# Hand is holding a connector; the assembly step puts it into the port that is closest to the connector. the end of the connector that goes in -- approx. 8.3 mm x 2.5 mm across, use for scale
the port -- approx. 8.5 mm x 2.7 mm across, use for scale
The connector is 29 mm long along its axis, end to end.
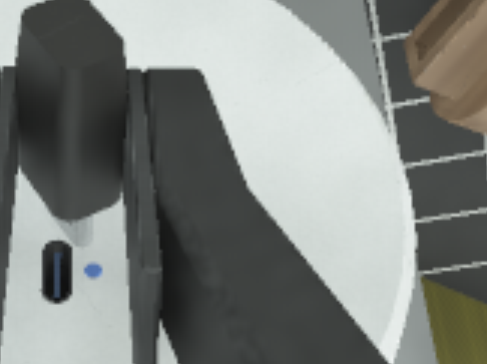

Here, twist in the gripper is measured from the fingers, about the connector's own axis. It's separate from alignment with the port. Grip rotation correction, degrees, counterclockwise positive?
-30.6°

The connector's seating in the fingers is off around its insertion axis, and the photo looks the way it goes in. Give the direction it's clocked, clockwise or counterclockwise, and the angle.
counterclockwise, 30.6°

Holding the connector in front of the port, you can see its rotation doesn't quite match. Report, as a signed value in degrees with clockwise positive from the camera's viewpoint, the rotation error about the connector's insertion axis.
-30.6 degrees

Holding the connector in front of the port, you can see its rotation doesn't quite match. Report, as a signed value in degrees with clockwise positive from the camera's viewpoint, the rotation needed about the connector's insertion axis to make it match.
+30.6 degrees

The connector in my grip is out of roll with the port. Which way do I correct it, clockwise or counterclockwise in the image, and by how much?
Clockwise, by 30.6°.

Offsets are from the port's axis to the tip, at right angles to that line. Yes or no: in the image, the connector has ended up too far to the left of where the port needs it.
No

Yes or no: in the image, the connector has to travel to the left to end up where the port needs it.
Yes

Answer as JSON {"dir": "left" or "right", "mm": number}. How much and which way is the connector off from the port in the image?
{"dir": "right", "mm": 1}

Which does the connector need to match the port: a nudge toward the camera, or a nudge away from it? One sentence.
It needs a nudge toward the camera.
